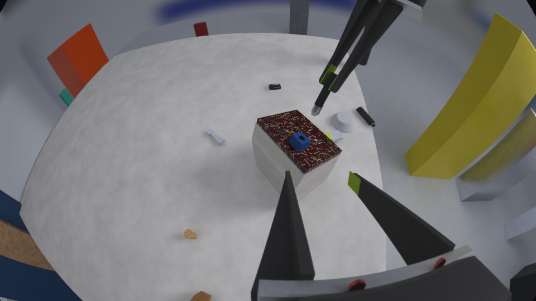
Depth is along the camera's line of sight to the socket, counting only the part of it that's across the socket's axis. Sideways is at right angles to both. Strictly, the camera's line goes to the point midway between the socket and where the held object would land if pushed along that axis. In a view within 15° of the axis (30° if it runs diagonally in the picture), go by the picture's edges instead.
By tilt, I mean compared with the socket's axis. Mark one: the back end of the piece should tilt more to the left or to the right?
left
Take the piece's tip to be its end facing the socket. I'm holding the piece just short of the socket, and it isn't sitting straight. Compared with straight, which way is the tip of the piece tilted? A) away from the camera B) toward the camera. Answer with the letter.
B
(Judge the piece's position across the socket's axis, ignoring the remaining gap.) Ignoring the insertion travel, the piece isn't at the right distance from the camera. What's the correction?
Move it farther from the camera.
